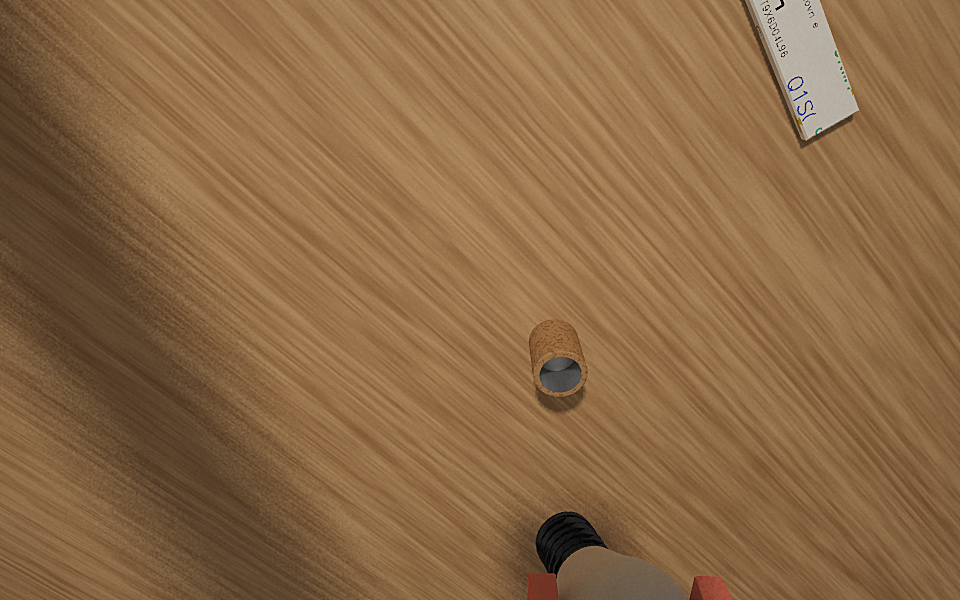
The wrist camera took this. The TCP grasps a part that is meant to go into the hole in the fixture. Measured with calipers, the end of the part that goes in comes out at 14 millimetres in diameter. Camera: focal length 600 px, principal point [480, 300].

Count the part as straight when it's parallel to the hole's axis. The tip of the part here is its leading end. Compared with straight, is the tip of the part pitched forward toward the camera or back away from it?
The tip is pitched back away from the camera.
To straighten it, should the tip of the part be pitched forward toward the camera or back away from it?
The tip should be pitched forward toward the camera.
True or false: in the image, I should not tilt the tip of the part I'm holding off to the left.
True
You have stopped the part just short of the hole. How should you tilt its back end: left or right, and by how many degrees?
Left, 17°
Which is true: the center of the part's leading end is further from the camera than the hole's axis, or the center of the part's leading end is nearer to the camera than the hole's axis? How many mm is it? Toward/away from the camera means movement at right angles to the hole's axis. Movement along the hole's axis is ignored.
4.4 mm nearer
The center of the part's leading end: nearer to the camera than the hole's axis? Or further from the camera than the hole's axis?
nearer
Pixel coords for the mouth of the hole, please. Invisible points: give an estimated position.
[560, 374]
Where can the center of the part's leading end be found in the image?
[562, 537]
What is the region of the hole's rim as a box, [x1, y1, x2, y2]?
[539, 356, 581, 392]
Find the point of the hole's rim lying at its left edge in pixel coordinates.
[539, 378]
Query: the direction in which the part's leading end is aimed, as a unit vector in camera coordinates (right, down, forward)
[-0.24, -0.21, 0.95]
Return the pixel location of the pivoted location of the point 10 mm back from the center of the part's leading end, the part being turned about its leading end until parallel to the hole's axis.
[568, 573]
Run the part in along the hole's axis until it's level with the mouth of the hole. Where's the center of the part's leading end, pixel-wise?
[537, 367]
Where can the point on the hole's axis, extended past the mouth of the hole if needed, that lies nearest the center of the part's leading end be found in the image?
[596, 546]
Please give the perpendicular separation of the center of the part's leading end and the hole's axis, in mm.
8.5
